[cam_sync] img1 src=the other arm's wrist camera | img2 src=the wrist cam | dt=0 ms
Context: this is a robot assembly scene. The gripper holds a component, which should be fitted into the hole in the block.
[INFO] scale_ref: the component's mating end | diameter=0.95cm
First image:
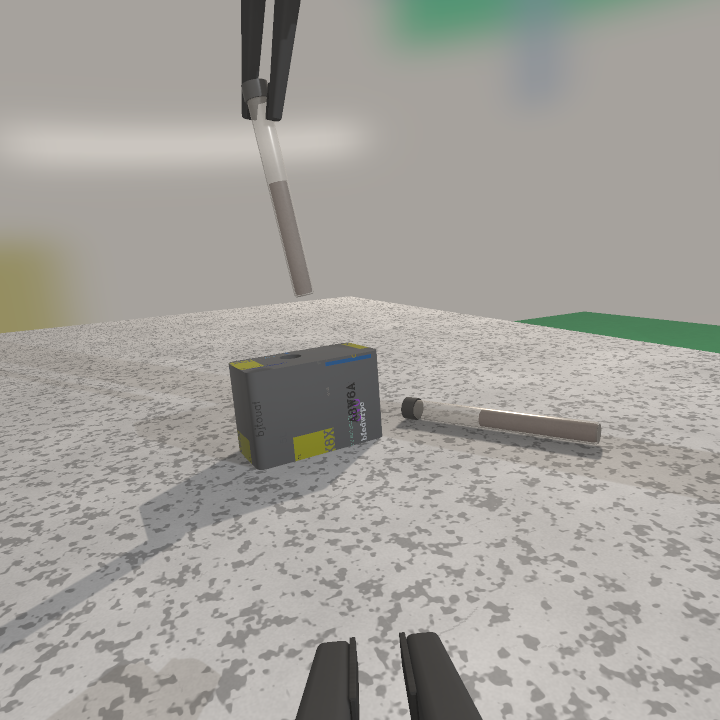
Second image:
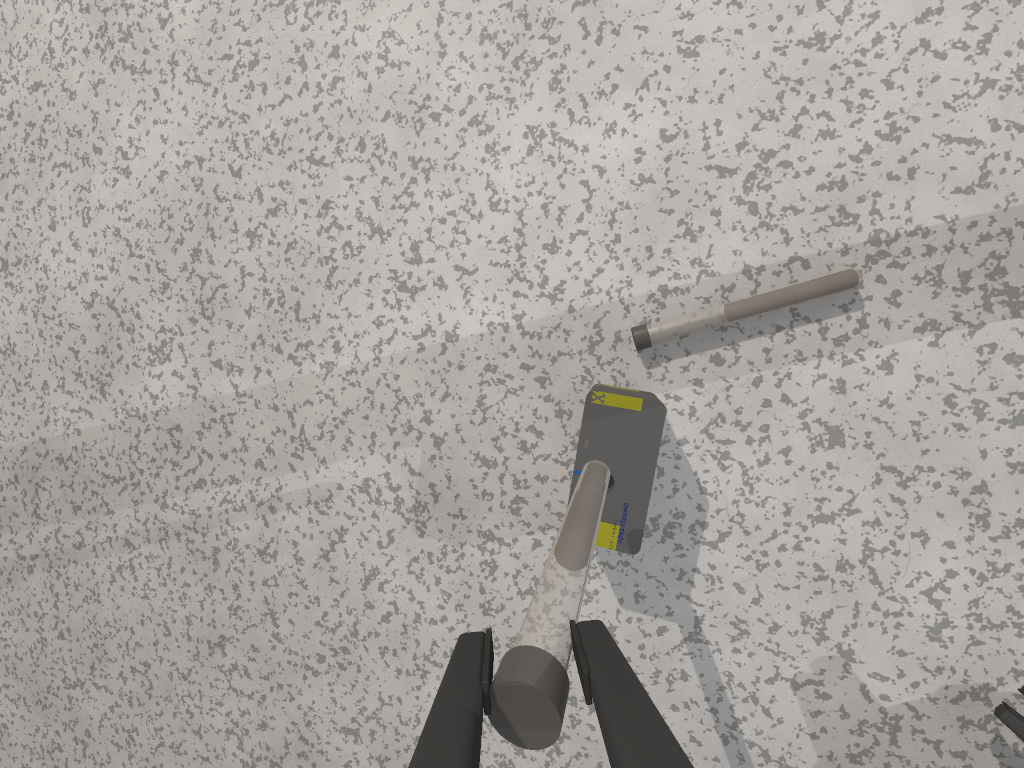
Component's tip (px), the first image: (304,295)
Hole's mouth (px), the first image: (290,356)
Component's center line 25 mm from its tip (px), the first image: (291,242)
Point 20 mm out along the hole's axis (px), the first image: (286,314)
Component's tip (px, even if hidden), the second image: (596,472)
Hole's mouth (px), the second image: (601,482)
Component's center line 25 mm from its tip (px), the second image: (586,504)
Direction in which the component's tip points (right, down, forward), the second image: [0.30, -0.19, 0.94]
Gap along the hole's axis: 27.3 mm
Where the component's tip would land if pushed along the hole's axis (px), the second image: (599,454)
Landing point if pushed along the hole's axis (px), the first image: (310,352)
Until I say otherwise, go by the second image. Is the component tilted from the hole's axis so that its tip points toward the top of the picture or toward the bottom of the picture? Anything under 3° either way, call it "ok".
Up
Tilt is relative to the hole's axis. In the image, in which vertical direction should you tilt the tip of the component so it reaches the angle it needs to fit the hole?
Down
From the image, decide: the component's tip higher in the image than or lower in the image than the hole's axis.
Higher
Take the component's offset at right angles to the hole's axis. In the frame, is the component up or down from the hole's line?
It's up from the line in the frame.
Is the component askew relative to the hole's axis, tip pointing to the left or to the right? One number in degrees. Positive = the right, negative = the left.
4
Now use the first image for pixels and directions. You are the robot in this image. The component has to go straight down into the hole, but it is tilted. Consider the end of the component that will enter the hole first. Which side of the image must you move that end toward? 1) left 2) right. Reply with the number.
1
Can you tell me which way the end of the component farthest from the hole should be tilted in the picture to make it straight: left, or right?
Right
